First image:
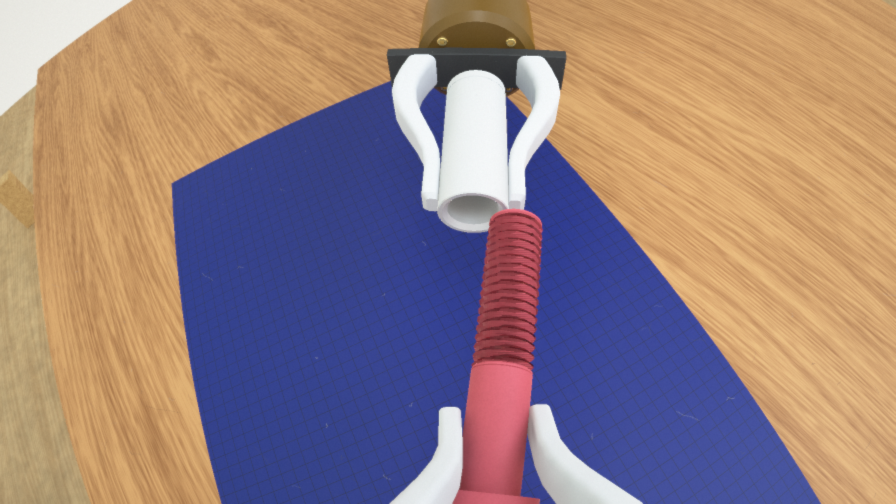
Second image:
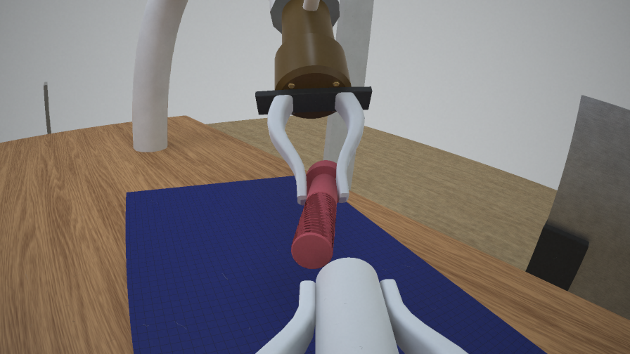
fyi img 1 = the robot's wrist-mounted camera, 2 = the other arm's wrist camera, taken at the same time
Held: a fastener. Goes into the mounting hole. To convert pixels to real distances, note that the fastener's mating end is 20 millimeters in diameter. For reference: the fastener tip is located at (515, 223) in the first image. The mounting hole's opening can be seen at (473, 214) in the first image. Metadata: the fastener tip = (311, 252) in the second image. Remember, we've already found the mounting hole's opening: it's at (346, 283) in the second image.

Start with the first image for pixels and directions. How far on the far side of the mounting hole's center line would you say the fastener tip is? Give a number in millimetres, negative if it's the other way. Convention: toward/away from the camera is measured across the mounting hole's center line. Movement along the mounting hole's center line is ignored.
-9.8

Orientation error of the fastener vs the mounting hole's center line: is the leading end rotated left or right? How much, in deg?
right, 5°

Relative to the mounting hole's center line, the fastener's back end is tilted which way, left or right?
left
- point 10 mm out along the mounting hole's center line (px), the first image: (472, 235)
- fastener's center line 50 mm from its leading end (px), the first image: (503, 354)
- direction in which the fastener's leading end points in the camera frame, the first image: [0.14, -0.86, 0.49]
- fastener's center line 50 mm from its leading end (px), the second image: (319, 210)
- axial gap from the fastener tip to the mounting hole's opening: 10.7 mm
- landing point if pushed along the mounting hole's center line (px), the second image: (311, 264)
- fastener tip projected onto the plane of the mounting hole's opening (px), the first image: (515, 199)

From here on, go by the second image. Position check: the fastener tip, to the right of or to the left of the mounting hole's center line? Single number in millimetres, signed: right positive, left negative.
-15.1

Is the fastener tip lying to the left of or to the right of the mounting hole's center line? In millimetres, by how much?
left, 15.1 mm

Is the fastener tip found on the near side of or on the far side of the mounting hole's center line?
near side
